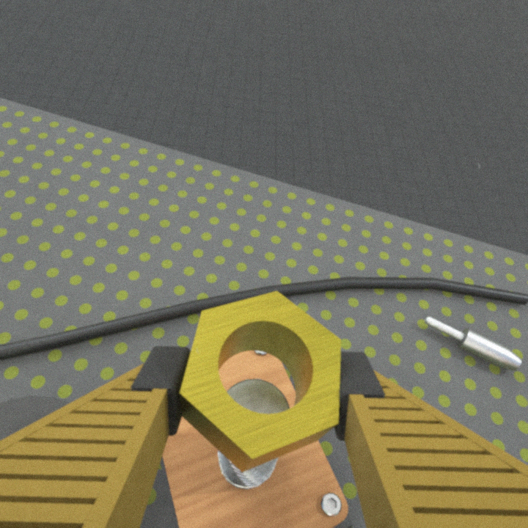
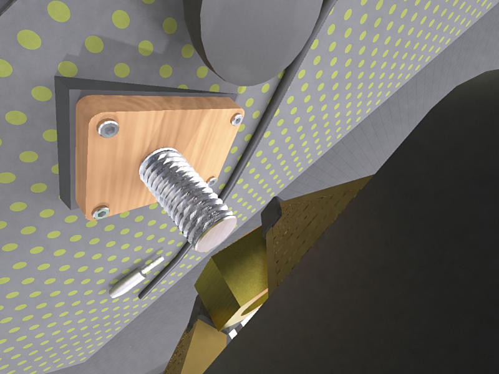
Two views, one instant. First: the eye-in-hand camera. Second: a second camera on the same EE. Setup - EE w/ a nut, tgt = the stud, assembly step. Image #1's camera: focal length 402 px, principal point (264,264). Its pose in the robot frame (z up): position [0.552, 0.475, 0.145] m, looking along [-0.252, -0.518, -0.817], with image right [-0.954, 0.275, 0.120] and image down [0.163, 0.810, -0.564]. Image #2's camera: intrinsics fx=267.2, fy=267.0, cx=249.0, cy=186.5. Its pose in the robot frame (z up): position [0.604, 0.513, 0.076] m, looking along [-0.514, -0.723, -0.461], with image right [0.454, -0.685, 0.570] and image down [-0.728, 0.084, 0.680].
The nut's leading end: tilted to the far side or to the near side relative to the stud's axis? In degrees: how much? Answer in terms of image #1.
far side, 4.5°
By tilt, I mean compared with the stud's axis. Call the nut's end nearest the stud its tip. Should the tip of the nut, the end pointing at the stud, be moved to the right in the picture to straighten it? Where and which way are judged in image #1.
Yes
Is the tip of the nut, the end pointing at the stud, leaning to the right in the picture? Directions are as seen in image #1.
No
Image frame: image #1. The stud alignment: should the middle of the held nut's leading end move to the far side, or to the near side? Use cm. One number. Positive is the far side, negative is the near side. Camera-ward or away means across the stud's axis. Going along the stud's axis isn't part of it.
-0.16
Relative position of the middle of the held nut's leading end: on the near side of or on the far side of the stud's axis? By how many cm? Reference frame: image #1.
far side, 0.16 cm
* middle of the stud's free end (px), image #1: (254,412)
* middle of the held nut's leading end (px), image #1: (255,389)
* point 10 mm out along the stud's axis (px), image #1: (257,397)
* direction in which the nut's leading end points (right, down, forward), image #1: [-0.16, 0.57, 0.81]
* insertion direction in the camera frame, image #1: [-0.08, 0.64, 0.76]
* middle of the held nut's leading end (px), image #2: (239,255)
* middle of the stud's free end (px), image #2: (217,235)
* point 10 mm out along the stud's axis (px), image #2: (234,255)
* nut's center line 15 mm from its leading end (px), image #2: (262,291)
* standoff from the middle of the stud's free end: 1.08 cm
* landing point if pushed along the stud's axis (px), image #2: (221,233)
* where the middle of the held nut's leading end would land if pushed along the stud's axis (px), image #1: (252,406)
